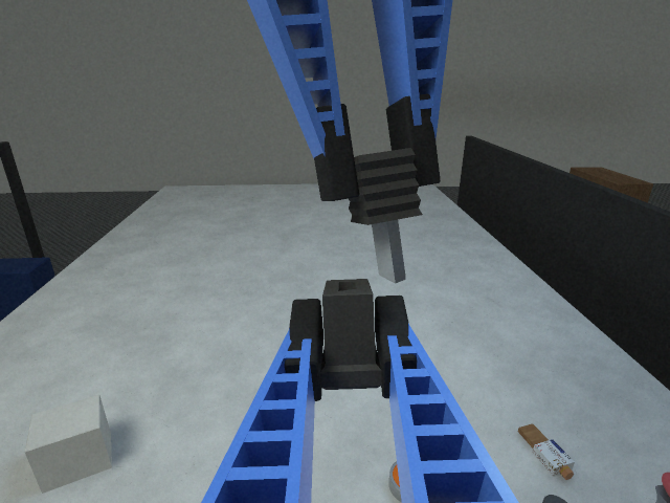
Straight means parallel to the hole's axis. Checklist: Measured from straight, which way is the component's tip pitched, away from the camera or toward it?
The tip is pitched 4° away from the camera.
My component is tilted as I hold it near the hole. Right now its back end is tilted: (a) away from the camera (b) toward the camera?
b
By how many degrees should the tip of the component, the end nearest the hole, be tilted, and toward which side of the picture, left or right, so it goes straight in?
6° to the left
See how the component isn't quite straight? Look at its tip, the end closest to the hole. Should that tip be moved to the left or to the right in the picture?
Left
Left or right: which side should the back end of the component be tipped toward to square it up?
Right
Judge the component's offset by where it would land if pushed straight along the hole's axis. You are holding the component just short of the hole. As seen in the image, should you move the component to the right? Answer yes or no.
No
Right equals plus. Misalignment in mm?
15 mm
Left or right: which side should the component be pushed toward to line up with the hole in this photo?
left
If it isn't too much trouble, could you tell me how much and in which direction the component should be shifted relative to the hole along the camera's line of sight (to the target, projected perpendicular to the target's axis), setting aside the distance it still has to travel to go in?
7 mm toward the camera
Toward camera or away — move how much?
7 mm toward the camera.
